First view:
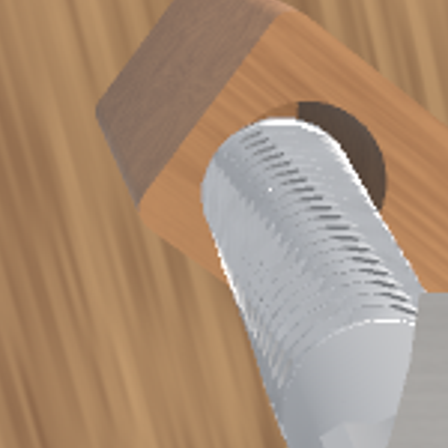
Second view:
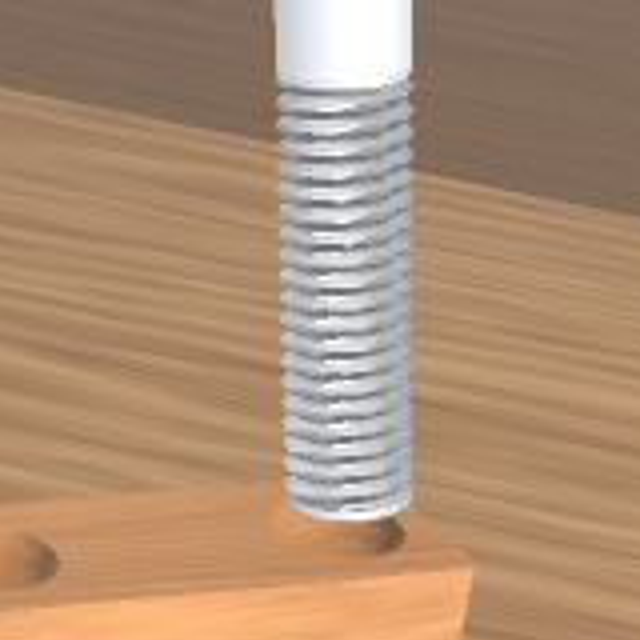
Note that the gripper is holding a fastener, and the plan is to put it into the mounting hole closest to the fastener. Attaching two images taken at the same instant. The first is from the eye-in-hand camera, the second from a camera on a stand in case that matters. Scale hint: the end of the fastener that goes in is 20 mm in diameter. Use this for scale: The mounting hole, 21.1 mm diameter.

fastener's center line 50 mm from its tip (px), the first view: [349, 347]
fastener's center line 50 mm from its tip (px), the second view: [345, 173]

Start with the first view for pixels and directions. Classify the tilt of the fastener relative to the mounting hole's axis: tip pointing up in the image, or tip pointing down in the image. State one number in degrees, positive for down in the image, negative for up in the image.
-10

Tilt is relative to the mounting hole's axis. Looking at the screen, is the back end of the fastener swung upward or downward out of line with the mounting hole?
downward
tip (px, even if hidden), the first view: [277, 189]
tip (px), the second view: [348, 501]
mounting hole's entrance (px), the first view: [306, 182]

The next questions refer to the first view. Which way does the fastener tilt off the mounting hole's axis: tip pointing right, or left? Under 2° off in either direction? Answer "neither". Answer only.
neither

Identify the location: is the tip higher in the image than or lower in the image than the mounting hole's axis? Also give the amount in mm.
lower, 0.3 mm

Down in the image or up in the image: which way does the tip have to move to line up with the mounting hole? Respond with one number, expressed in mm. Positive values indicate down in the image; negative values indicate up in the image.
-0.3
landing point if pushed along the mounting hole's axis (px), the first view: [274, 186]
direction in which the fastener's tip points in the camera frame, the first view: [-0.24, -0.44, 0.86]
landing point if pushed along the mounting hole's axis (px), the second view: [345, 517]
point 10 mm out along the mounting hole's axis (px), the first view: [319, 195]
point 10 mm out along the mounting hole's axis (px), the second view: [346, 466]
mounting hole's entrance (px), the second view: [336, 527]
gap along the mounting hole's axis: 2.7 mm

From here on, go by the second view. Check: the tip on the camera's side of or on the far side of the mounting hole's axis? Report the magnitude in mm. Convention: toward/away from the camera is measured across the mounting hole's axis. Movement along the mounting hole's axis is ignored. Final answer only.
far side, 4.1 mm

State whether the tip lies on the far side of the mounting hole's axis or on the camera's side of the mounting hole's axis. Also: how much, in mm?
far side, 4.1 mm

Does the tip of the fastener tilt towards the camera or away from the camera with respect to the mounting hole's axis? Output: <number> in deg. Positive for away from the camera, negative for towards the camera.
-3

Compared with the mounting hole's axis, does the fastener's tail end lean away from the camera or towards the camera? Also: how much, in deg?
away, 3°
